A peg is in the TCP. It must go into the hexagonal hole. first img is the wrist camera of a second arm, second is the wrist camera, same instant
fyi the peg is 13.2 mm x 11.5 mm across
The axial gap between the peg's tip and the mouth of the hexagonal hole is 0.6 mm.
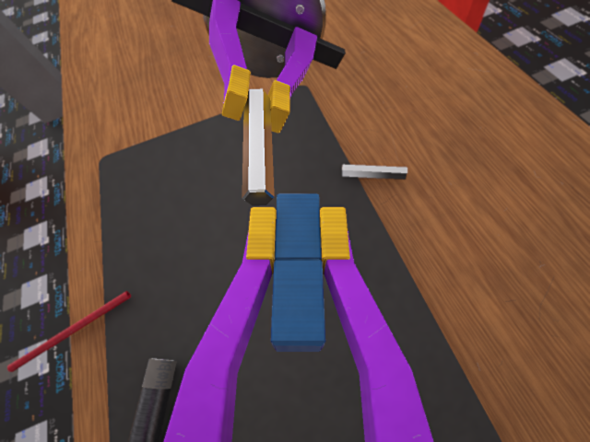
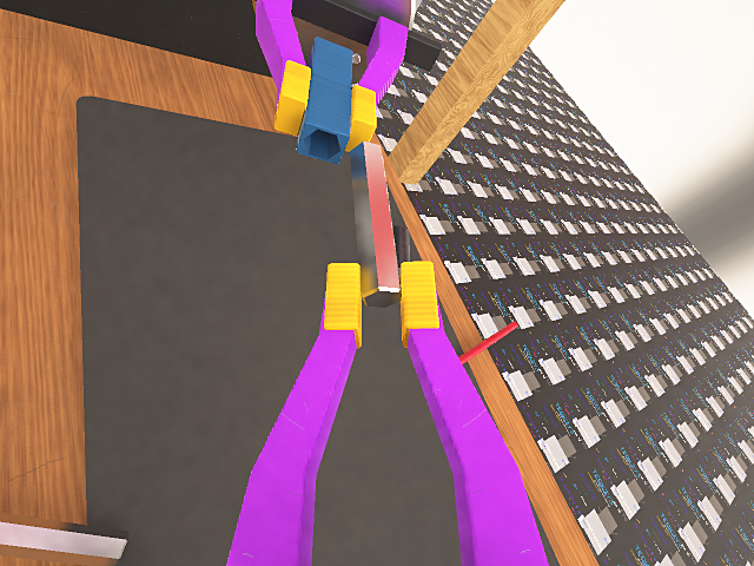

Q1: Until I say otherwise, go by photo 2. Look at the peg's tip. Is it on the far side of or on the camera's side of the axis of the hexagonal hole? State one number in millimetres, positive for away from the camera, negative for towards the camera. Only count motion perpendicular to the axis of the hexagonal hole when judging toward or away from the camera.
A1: 2.0

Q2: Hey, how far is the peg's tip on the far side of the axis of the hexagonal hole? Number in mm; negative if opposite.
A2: 2.0

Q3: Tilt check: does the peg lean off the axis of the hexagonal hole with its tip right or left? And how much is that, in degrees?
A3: 4 degrees left

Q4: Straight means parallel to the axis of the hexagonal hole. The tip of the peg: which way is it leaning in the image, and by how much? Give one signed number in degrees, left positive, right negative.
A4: 4°
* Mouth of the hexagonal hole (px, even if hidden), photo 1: (297, 203)
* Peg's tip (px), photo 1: (258, 199)
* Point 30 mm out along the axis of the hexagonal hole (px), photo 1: (297, 150)
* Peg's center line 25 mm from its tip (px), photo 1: (257, 152)
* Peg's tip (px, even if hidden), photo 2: (366, 153)
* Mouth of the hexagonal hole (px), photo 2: (322, 145)
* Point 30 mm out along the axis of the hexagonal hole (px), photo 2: (317, 208)
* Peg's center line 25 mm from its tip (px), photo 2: (372, 204)
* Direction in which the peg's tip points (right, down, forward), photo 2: [-0.09, -0.86, 0.51]
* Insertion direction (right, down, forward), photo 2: [-0.01, -0.86, 0.51]
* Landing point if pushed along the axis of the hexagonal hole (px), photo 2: (366, 152)
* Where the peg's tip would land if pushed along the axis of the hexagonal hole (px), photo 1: (258, 200)

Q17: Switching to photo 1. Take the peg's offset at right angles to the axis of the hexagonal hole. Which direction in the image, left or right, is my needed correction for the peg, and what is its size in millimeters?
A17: Right, 16.4 mm

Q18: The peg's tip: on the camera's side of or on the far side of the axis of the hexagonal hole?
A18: Camera's side
